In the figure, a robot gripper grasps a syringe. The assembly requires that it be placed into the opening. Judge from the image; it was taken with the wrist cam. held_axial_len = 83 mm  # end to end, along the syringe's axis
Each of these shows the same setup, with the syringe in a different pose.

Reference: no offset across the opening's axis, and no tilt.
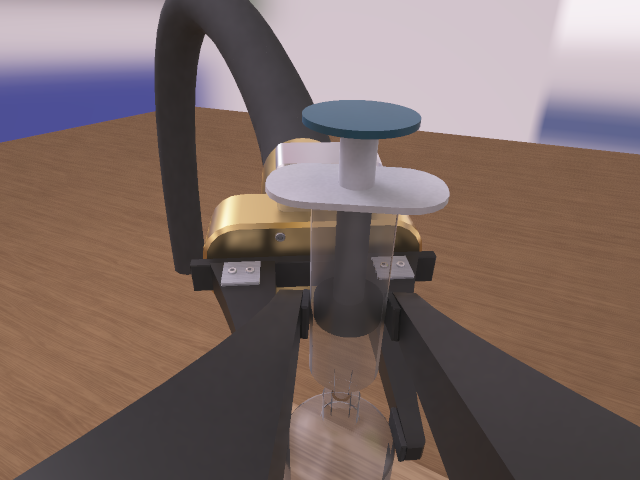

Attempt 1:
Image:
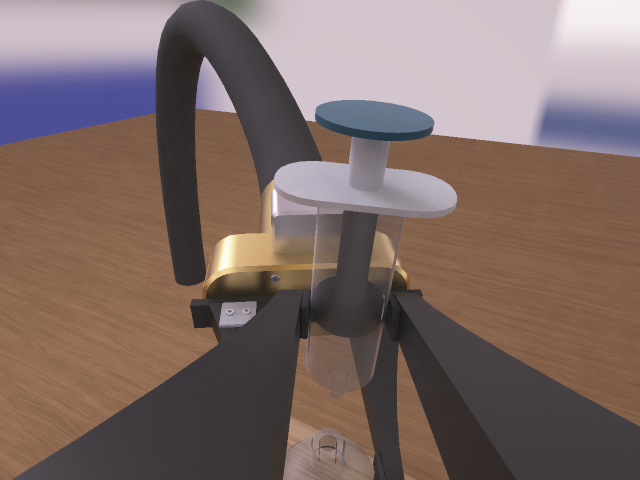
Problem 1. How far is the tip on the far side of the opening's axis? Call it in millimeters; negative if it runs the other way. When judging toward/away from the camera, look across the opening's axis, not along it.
0.1
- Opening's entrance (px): (328, 442)
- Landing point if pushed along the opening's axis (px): (332, 442)

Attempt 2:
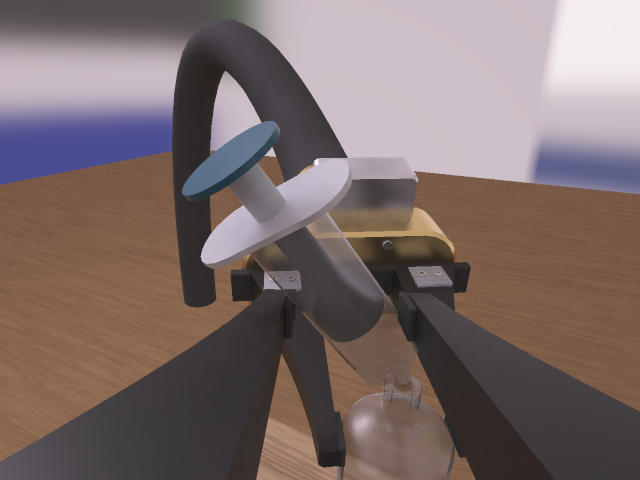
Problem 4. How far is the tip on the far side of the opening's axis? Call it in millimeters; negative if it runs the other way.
-0.3
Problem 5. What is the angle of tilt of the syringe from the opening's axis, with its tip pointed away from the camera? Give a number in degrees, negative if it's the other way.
18.5
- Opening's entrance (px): (403, 384)
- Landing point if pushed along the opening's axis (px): (403, 385)

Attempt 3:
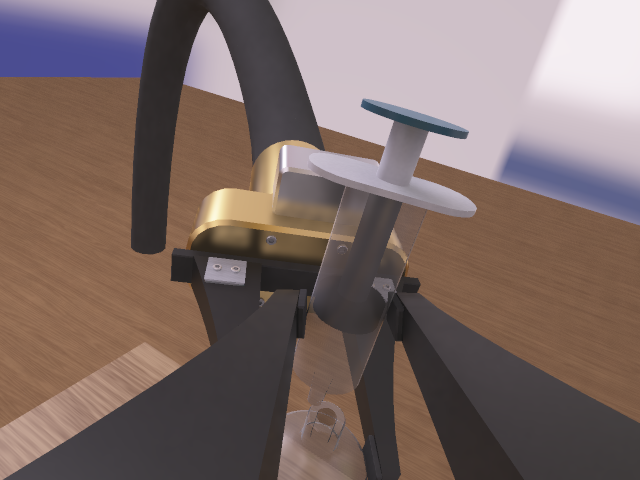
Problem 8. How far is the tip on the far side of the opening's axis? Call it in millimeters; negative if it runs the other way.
0.8
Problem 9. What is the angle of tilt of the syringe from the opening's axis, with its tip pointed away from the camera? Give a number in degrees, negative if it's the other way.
-7.7
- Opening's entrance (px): (327, 416)
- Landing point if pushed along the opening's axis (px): (312, 408)
